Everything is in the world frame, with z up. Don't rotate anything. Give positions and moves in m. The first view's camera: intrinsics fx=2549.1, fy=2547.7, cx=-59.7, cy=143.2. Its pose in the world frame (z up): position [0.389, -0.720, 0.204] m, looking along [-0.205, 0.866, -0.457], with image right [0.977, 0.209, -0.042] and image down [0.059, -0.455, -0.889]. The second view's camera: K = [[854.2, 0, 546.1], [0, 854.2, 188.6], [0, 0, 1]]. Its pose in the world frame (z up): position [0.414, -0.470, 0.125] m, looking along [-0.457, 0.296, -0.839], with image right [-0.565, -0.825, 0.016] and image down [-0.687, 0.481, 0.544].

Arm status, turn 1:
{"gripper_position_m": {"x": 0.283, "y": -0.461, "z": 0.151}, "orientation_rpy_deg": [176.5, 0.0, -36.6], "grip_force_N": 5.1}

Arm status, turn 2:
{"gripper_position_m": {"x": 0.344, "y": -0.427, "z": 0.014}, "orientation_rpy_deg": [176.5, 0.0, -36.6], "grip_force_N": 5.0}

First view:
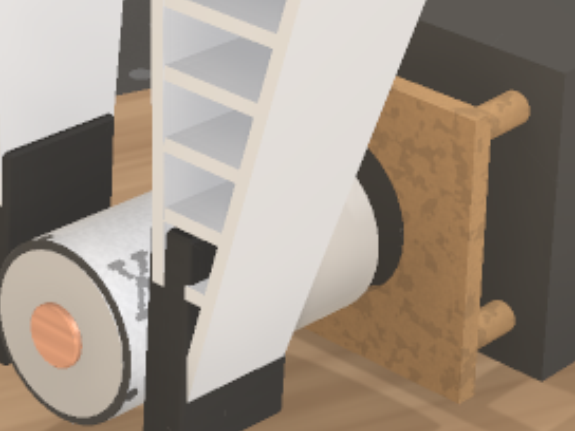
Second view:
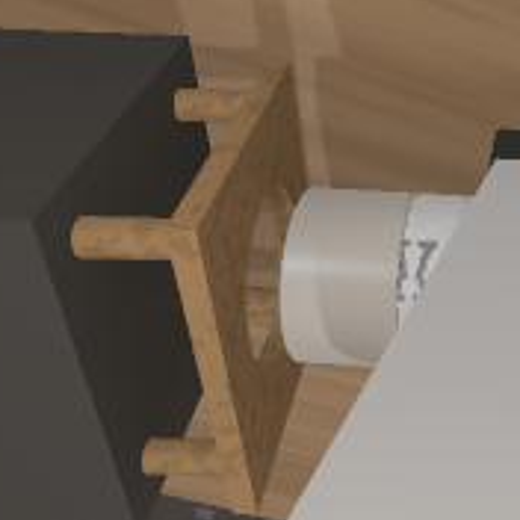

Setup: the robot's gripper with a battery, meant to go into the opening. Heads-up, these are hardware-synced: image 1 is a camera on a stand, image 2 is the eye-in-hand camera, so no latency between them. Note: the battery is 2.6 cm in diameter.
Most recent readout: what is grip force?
5.0 N
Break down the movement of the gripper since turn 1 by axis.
{"x": 0.061, "y": 0.034, "z": -0.137}
